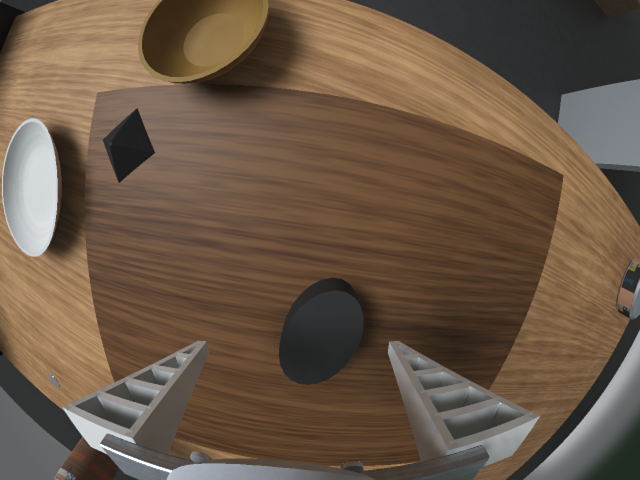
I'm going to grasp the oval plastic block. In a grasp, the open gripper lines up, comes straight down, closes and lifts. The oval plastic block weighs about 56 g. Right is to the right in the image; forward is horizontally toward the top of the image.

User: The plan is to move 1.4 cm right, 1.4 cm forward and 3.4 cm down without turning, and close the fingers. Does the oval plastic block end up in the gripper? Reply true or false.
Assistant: false

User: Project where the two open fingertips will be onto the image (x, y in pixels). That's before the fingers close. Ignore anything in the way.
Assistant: (245, 295) and (398, 292)

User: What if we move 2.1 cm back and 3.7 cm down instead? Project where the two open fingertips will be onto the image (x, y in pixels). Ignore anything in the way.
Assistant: (232, 340) and (371, 340)

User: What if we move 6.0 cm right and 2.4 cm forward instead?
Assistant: (327, 308) and (497, 294)

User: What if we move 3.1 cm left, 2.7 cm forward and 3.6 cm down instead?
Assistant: (176, 270) and (322, 271)

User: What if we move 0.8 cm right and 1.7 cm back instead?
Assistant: (228, 373) and (398, 371)

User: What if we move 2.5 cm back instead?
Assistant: (217, 382) and (382, 383)

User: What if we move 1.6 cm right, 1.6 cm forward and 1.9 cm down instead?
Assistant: (242, 304) and (411, 300)

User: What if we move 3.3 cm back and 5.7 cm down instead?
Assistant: (242, 338) and (364, 338)

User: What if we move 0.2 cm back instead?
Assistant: (208, 350) and (387, 350)
